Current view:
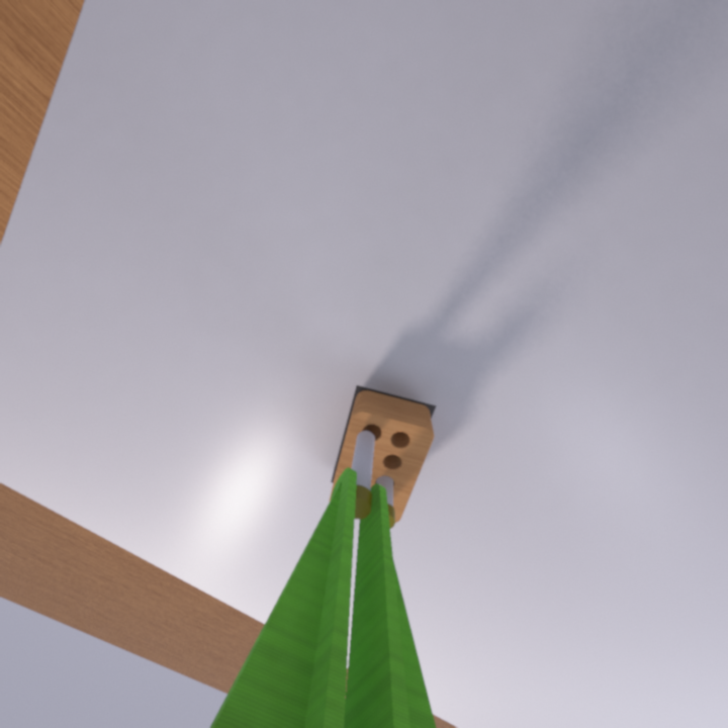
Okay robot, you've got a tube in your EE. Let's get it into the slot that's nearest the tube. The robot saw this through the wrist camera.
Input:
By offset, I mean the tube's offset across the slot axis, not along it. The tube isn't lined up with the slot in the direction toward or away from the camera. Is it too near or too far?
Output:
Too far

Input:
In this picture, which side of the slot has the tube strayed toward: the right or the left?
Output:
It has strayed toward the left.

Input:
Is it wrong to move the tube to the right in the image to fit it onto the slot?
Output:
No

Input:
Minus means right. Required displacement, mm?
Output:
-3 mm
